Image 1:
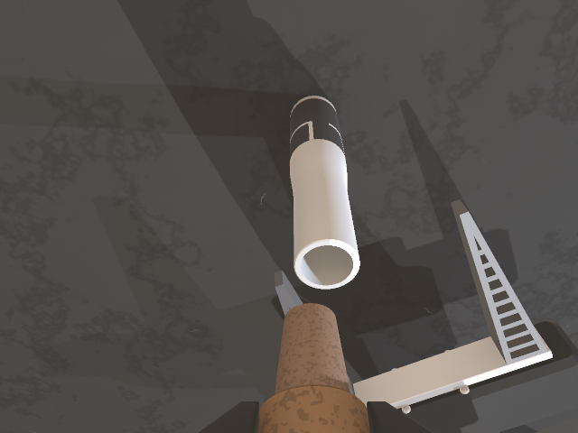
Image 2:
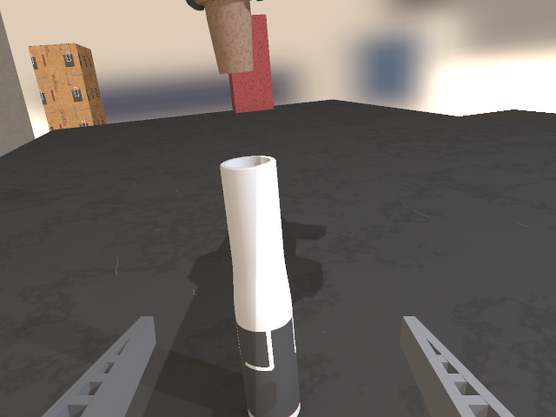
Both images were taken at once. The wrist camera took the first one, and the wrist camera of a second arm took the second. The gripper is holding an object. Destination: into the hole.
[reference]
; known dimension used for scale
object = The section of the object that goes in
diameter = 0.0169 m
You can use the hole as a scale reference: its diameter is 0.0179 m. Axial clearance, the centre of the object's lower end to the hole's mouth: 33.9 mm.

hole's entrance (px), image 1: (326, 266)
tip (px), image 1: (310, 320)
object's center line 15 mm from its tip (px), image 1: (311, 370)
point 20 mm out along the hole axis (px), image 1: (330, 310)
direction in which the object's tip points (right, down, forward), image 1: [0.00, -0.61, 0.79]
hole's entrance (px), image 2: (247, 161)
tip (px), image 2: (236, 72)
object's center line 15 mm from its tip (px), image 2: (230, 31)
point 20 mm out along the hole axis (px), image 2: (242, 110)
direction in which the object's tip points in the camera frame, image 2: [0.10, 0.93, 0.36]
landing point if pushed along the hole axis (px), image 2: (245, 155)
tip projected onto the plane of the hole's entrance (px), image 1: (306, 240)
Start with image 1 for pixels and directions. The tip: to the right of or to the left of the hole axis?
left
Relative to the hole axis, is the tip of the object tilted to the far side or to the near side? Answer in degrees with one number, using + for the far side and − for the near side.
-3
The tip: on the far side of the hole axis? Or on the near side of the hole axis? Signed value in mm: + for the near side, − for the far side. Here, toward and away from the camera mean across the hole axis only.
11.3
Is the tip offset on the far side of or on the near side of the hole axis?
near side
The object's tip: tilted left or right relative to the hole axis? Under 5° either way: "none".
none
